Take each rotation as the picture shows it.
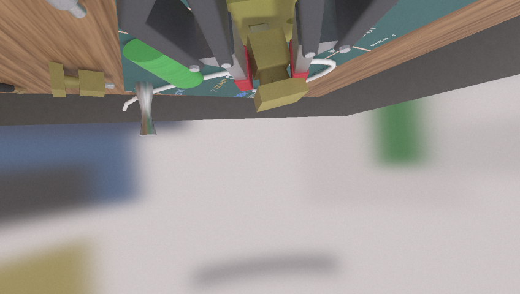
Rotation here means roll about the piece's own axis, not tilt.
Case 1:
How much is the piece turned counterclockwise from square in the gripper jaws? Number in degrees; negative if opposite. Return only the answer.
-14
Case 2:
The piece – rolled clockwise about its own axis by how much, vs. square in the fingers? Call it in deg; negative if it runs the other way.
14
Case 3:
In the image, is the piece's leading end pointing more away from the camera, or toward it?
away
